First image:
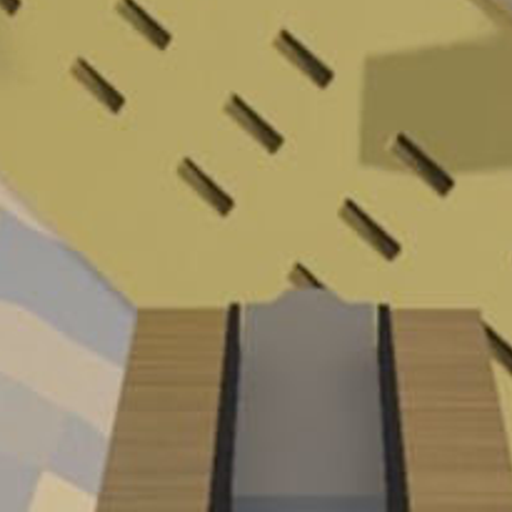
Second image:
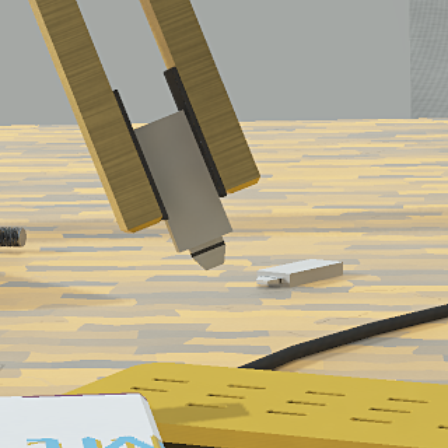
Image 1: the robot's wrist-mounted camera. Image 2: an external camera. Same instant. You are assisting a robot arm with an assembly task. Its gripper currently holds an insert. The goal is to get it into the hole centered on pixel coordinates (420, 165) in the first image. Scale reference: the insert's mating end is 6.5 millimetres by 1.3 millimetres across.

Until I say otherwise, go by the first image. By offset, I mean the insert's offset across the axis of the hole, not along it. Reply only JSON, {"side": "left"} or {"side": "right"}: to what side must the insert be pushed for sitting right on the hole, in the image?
{"side": "right"}

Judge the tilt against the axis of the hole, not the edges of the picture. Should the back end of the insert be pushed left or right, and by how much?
Left, 19°

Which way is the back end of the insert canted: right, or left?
It's canted right.

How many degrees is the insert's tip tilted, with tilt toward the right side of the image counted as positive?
-19°

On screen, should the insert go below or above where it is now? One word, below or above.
above

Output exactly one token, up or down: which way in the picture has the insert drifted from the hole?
down

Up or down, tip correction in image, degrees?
Down 8°

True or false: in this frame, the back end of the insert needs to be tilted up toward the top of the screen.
True

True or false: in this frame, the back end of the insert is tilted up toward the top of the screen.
False

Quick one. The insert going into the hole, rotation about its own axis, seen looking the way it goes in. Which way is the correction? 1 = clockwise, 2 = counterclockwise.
1
